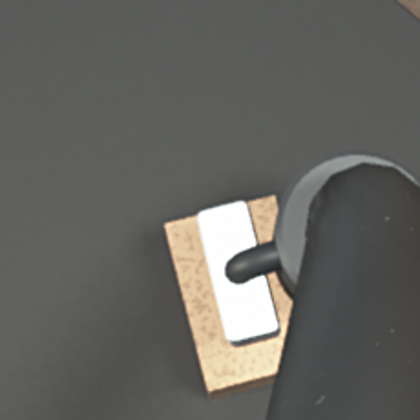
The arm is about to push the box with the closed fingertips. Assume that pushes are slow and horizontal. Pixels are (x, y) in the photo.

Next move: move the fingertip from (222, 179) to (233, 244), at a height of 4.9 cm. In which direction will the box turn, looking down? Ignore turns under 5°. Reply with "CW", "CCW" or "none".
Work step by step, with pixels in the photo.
In the photo, it goes mostly down.
The center of mass is at (240, 302).
The push's line passes through the center of mass.
Pushing down, through the center of mass, slides it with almost no turn.
Answer: none
